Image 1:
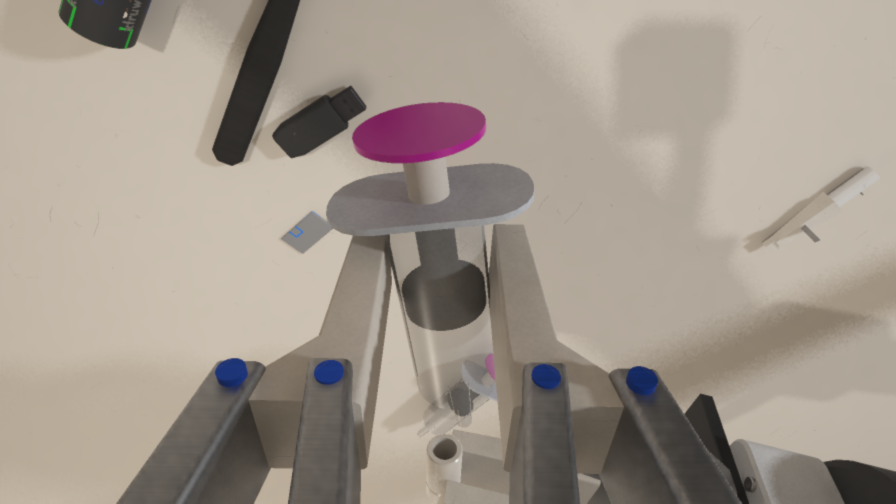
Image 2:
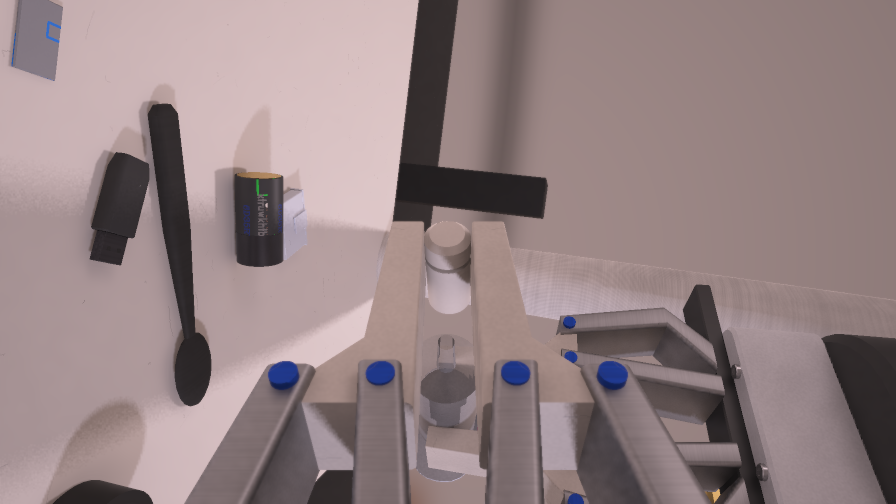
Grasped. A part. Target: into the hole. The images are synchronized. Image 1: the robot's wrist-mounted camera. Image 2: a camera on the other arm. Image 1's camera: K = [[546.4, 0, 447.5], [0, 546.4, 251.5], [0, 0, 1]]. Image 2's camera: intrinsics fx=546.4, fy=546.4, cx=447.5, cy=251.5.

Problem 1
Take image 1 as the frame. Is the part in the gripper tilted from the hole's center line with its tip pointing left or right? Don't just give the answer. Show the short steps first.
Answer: Tip at (464, 421)
50 mm back along its center line: (443, 284)
If it were straight, that would be at (473, 289)
The difference has a component of 31.0 px left
At about 4.29 px/mm, that's 31.0 / 4.29 = 7.2 mm
Its tail end leans asin(7.2 / 50) = 8° that way, so its tip points right
Answer: Right
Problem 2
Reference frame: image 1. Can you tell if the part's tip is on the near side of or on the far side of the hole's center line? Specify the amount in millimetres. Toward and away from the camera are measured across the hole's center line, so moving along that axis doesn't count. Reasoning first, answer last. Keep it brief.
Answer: Image 1: tip at (464, 421), hole at (444, 448)
Image 2: tip at (446, 342), hole at (449, 297)
Let g be the gap along the axis, d the offset away from image 1's camera, and s the offset to the right in image 1
s ≈ 5.3 mm
In image 1 it looks 7.7 mm out along the axis: 0.55 g + 0.84 d - 0.02 s = 7.7
In image 2 it looks -1.3 mm across the axis (right is positive): -1.0 d - 0.09 s = -1.3
Solving: g = 12.9 mm, d = 0.8 mm
Answer: Far side, 0.8 mm
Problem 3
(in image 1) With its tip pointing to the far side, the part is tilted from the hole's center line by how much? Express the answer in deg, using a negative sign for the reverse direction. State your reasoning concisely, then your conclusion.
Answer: If it were straight, the part would be seen about 36° from end-on
It's seen about 38° from end-on
Its tail end leans 38 - 36 = 2° to the far side, so its tip points to the near side
Answer: -2
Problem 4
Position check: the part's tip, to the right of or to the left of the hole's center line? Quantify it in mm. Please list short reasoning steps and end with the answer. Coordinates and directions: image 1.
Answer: Tip at (464, 421), hole at (444, 448)
Gap along the axis ≈ 13.0 mm
Pushed straight in, it lands at (462, 447)
Its miss has a component of 17.5 px right
Scale that way ≈ 3.33 px/mm
Offset = 17.5 / 3.33 = 5.3 mm
Answer: Right, 5.3 mm
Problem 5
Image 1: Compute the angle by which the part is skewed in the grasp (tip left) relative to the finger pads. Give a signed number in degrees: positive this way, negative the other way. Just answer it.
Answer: -8
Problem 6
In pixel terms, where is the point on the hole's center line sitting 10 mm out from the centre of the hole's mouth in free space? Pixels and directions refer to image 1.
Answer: (445, 428)
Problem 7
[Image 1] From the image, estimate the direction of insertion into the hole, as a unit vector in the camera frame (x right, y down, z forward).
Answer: [-0.03, 0.80, 0.60]
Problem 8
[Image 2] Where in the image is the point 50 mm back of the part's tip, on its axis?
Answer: (446, 401)
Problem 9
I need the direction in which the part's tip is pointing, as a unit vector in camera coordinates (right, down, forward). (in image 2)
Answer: [0.00, -0.55, -0.84]
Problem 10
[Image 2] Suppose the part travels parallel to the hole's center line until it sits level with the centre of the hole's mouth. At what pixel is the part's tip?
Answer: (444, 314)
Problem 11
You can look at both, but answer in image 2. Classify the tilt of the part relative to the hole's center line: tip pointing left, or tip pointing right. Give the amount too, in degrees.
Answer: Right, 1°
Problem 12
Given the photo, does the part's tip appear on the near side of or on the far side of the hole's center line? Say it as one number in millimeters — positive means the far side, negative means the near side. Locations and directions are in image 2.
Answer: -5.2
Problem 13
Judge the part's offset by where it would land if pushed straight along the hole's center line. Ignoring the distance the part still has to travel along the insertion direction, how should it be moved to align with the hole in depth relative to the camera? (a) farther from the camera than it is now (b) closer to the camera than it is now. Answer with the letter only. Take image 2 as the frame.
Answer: a
